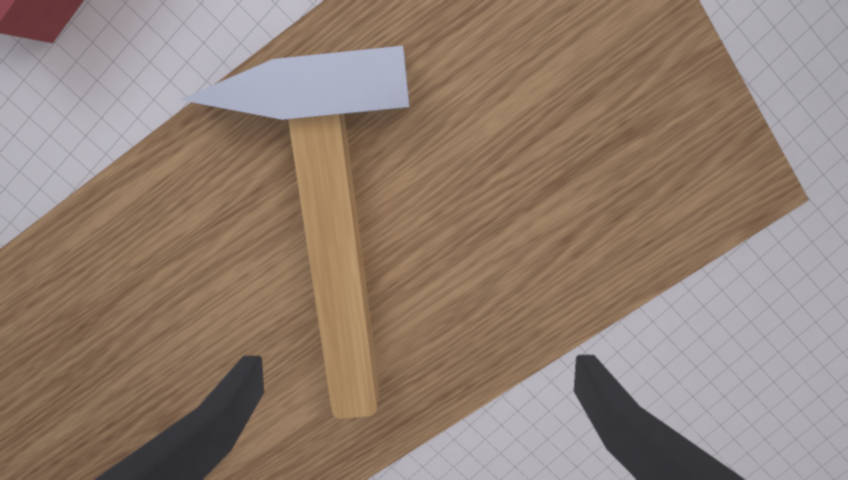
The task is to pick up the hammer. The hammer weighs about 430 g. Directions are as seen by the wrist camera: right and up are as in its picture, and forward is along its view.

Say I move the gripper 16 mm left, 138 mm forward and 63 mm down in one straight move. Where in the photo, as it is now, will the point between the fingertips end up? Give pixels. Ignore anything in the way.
[390, 434]

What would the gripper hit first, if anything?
Nothing
